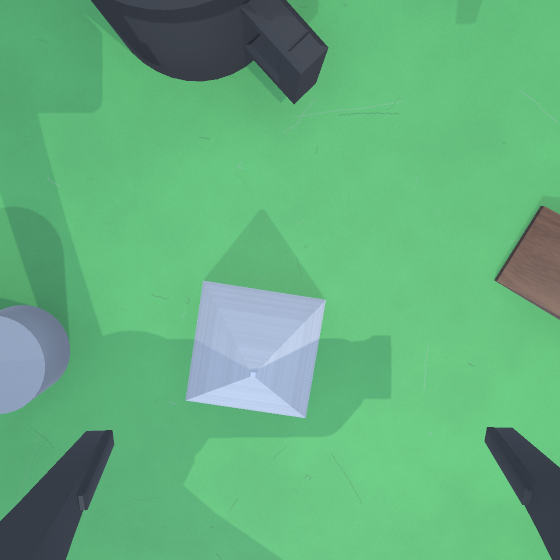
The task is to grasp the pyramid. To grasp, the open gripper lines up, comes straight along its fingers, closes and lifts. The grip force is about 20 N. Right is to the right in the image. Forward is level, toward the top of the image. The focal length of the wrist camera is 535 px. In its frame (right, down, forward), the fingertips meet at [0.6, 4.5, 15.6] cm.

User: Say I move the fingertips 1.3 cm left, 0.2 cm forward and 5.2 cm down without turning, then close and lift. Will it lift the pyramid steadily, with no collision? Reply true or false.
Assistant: false

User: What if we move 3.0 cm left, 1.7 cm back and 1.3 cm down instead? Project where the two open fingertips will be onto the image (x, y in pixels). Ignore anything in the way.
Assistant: [32, 474] and [374, 471]

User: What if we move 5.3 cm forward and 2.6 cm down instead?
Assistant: [131, 250] and [459, 250]

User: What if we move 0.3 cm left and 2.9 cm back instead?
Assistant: [106, 531] and [471, 526]

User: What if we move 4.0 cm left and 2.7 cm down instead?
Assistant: [16, 406] and [337, 404]

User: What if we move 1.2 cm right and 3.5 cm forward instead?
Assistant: [151, 318] and [529, 316]

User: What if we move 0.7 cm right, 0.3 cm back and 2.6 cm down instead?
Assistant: [157, 415] and [474, 413]
